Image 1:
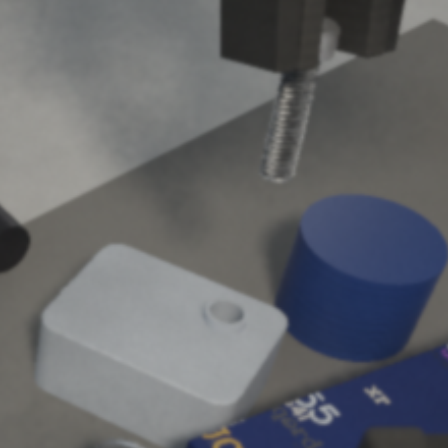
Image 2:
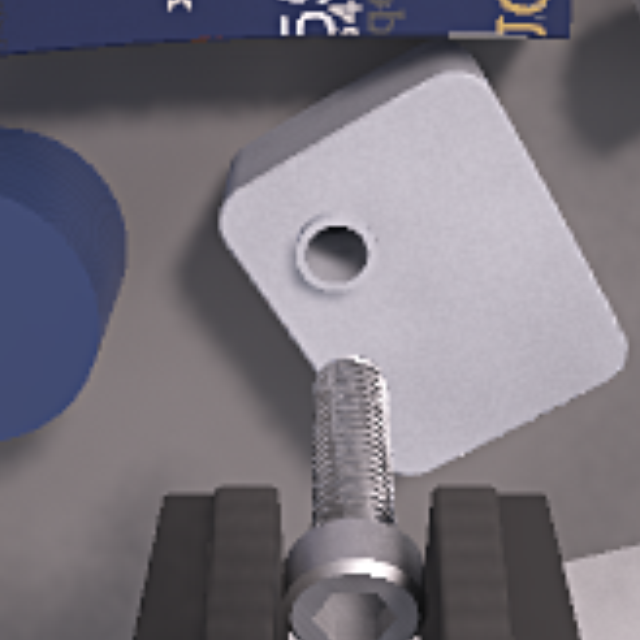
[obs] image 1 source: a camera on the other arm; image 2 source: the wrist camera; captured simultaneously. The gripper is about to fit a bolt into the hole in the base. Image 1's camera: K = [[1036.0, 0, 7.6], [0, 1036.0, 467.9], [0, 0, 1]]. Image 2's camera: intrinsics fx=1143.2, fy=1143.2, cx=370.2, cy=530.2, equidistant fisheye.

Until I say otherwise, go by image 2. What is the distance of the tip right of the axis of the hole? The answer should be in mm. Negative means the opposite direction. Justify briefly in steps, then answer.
Tip at (351, 384), hole at (336, 254)
Gap along the axis ≈ 44.0 mm
Pushed straight in, it lands at (342, 234)
Its miss has a component of 6.6 px right
Scale that way ≈ 7.09 px/mm
Offset = 6.6 / 7.09 = 0.9 mm
Final answer: +0.9
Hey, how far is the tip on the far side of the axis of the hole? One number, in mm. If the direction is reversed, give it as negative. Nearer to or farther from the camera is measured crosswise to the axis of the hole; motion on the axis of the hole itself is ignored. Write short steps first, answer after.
Image 2: tip at (351, 384), hole at (336, 254)
Image 1: tip at (276, 174), hole at (226, 312)
Let g be the gap along the axis, d the offset away from image 2's camera, and s the offset to the right in image 2
s ≈ 0.9 mm
In image 2 it looks 14.0 mm out along the axis: 0.38 g + 0.92 d - 0.01 s = 14.0
In image 1 it looks 32.8 mm out along the axis: 0.78 g + 0.41 d - 0.47 s = 32.8
Solving: g = 44.2 mm, d = -3.0 mm
Final answer: -3.0
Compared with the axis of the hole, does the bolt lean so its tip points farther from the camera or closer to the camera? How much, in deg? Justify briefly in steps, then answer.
Tip at (351, 384)
30 mm back along its center line: (354, 584)
If it were straight, that would be at (361, 556)
The difference has a component of 29.3 px farther from the camera
At about 9.1 px/mm, that's 29.3 / 9.1 = 3.2 mm
Its back end leans asin(3.2 / 30) = 6° that way, so its tip points closer to the camera
Final answer: 6° closer
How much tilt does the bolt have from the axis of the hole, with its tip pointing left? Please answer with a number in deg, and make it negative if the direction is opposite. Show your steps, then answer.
Tip at (351, 384)
30 mm back along its center line: (354, 584)
If it were straight, that would be at (361, 556)
The difference has a component of 8.8 px left
At about 11.62 px/mm, that's 8.8 / 11.62 = 0.8 mm
Its back end leans asin(0.8 / 30) = 2° that way, so its tip points right
Final answer: -2
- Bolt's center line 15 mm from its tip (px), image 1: (290, 111)
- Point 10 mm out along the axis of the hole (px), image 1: (235, 282)
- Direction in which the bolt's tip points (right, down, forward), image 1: [-0.04, 0.73, 0.68]
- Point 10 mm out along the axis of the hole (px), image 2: (337, 283)
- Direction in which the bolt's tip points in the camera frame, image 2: [-0.02, -0.68, 0.74]
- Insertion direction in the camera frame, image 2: [-0.04, -0.59, 0.80]
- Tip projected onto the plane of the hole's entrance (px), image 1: (231, 320)
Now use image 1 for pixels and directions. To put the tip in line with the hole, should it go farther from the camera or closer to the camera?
Farther
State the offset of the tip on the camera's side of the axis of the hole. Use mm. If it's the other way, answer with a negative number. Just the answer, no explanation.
+2.8
